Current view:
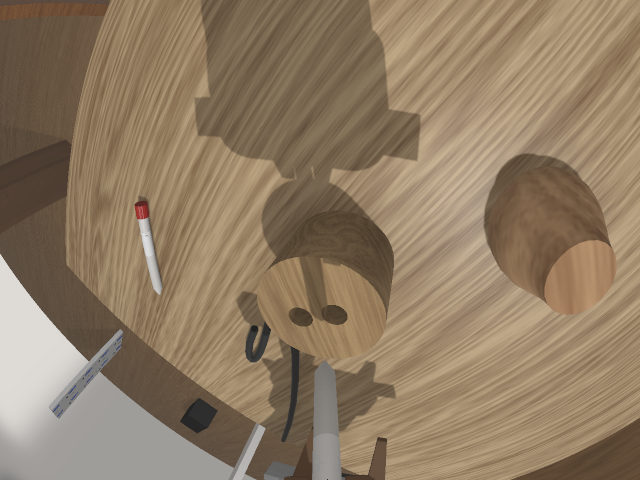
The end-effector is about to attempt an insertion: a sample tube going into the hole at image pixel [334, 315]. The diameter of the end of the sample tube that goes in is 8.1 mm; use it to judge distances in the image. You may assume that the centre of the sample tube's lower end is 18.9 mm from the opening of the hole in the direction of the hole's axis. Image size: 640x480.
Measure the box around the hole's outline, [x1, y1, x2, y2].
[321, 304, 347, 324]
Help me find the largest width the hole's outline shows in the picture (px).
27 px
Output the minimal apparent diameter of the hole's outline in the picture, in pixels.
19 px
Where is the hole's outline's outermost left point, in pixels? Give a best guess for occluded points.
(321, 310)
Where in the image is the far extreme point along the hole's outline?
(331, 323)
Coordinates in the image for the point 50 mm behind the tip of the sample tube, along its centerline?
(326, 463)
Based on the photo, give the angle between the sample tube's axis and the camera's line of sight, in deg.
39°
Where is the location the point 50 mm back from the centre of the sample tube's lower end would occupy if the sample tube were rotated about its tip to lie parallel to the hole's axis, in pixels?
(284, 472)
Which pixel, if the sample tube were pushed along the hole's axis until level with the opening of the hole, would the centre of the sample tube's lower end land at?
(335, 331)
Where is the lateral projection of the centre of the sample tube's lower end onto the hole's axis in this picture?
(323, 346)
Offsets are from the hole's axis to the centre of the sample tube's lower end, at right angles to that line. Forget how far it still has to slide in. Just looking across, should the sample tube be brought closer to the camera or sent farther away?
closer
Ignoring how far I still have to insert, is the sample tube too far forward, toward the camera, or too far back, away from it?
It's too far back.
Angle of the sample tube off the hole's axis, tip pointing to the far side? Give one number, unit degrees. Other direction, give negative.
16
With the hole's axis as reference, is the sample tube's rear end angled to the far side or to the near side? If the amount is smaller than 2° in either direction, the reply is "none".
Near side
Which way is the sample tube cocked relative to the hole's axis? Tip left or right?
Left
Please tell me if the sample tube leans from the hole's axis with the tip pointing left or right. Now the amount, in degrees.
Left, 12°
